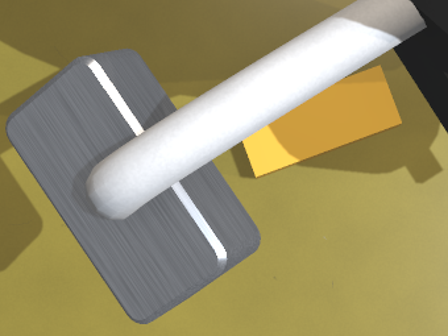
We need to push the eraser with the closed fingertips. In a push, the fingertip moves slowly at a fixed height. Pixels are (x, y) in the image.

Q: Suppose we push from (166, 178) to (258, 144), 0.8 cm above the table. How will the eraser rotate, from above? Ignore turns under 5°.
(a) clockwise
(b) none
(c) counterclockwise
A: b
